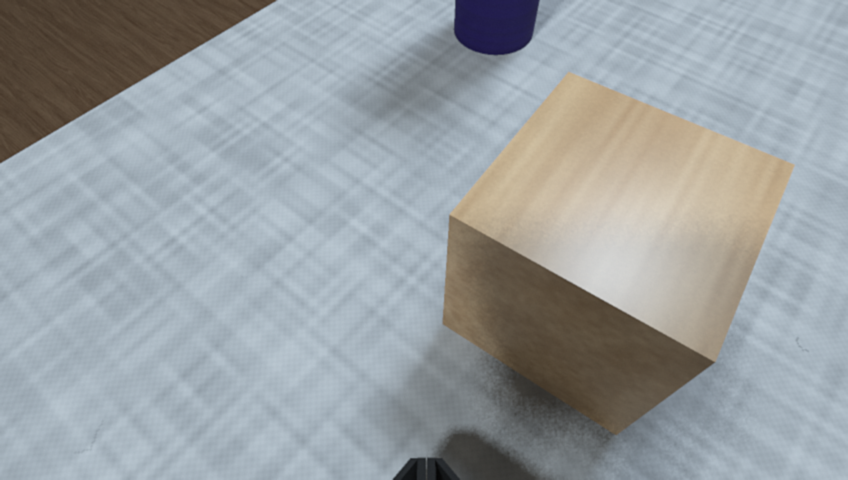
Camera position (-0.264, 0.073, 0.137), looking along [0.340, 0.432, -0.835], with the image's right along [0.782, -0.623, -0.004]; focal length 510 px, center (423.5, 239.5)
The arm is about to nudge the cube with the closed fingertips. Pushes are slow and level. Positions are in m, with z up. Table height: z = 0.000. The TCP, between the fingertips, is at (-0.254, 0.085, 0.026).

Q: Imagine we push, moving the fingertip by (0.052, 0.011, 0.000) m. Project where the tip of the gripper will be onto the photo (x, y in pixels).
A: (564, 294)

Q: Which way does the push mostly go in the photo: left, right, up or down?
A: up

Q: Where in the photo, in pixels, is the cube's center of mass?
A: (592, 256)

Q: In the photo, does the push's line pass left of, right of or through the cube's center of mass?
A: Through it

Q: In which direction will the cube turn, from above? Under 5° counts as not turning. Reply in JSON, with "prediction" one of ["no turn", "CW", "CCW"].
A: {"prediction": "no turn"}
